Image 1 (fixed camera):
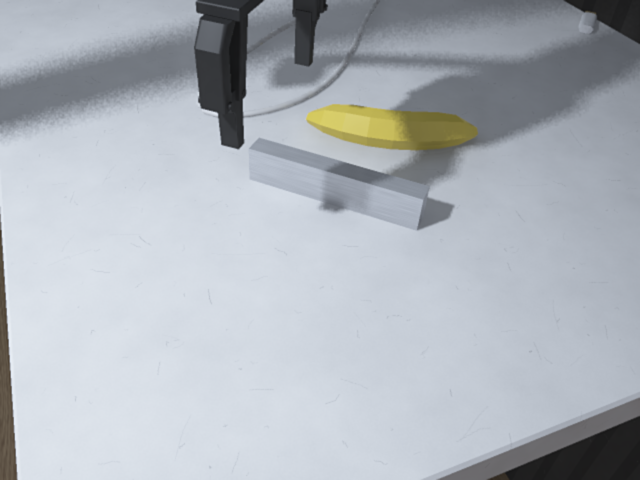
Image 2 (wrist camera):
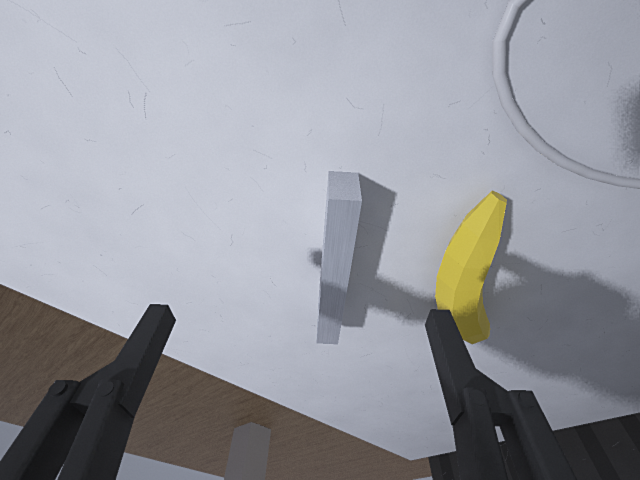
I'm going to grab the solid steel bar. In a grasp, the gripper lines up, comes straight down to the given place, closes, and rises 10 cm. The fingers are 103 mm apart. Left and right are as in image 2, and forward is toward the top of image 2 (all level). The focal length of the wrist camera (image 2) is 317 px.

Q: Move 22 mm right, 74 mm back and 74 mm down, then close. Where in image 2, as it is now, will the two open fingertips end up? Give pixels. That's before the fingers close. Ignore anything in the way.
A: (270, 290) and (410, 293)

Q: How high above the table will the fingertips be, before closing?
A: 3 mm

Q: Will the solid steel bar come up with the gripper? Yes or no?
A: Yes
